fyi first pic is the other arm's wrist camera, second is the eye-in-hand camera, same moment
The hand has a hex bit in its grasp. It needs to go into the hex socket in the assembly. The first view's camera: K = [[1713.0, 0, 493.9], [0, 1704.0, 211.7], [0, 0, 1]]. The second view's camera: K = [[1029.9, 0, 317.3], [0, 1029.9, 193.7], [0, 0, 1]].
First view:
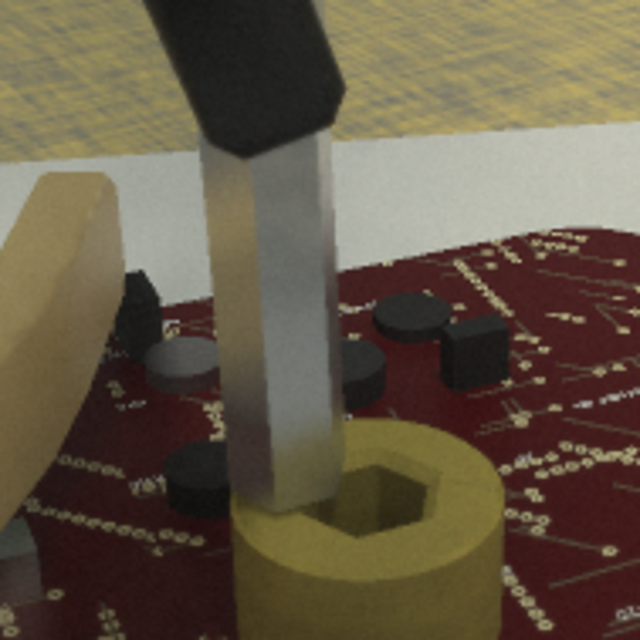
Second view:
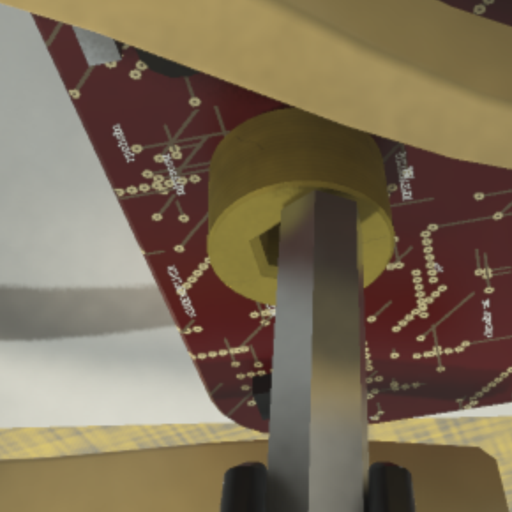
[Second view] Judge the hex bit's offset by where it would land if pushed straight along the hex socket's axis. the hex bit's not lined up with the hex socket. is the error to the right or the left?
to the right
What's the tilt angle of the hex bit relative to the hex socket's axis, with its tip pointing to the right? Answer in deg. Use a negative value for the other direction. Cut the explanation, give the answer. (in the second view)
4
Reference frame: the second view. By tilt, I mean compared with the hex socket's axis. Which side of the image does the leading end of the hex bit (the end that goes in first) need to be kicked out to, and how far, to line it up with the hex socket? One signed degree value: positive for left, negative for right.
4°
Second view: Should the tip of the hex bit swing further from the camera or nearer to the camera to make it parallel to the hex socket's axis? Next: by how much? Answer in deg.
nearer, 2 degrees
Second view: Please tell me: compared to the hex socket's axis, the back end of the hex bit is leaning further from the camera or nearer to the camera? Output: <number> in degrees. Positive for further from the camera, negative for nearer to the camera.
-2
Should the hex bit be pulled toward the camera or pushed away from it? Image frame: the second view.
pushed
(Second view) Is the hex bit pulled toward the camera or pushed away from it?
pulled
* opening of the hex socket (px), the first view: (368, 490)
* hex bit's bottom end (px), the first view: (289, 478)
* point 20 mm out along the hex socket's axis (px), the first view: (364, 234)
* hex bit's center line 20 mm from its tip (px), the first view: (272, 235)
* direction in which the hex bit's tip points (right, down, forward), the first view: [-0.01, 0.86, 0.51]
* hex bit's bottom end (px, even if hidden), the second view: (322, 217)
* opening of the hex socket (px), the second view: (301, 250)
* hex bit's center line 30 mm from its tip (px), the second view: (318, 492)
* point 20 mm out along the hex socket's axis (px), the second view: (313, 420)
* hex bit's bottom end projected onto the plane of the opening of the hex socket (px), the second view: (321, 214)
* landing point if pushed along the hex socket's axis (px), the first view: (289, 484)
